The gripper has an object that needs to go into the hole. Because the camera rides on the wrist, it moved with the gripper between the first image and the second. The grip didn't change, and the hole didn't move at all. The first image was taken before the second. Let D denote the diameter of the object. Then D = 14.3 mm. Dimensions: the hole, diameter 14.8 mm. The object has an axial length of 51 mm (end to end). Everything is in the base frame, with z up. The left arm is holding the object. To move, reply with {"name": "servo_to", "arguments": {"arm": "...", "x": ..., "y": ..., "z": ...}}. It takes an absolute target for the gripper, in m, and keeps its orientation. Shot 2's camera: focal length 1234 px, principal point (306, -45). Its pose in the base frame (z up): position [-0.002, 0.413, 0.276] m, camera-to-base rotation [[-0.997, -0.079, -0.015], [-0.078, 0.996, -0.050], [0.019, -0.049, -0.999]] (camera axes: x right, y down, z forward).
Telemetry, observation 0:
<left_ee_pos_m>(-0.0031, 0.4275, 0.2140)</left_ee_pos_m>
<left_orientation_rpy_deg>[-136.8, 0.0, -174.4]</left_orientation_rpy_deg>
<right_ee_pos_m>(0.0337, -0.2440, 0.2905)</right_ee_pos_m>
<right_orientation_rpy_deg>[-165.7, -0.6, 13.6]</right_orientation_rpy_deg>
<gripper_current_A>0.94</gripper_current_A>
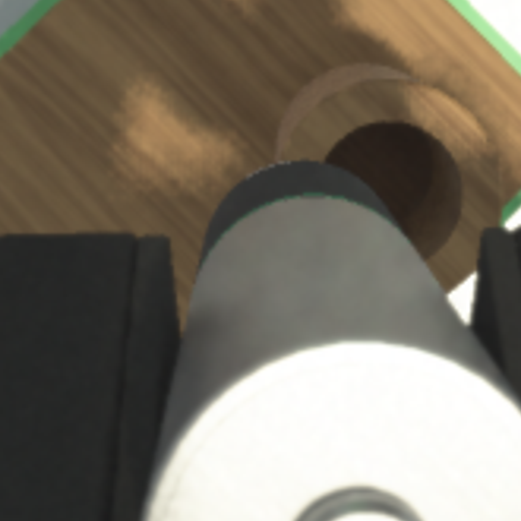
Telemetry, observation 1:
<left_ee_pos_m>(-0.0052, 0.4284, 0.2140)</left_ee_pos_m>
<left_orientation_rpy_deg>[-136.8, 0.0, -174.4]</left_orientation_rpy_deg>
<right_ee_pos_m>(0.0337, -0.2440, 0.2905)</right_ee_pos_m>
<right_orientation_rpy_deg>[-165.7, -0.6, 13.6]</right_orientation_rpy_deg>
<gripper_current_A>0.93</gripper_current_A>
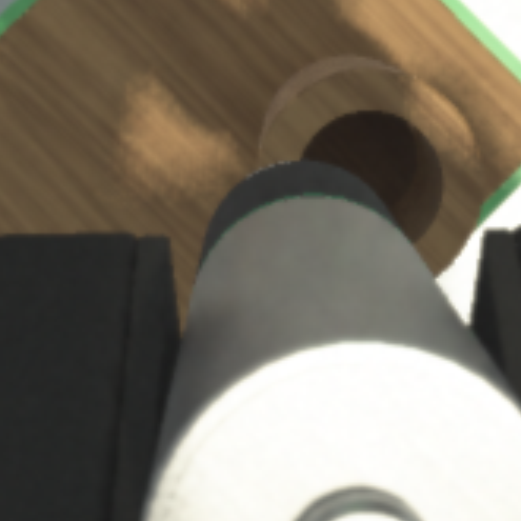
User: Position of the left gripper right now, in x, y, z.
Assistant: (-0.0052, 0.4284, 0.2140)

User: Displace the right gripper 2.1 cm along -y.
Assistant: {"name": "servo_to", "arguments": {"arm": "right", "x": 0.0337, "y": -0.2650, "z": 0.2905}}

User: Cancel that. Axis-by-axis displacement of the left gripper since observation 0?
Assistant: (-0.0021, 0.0009, 0.0000)
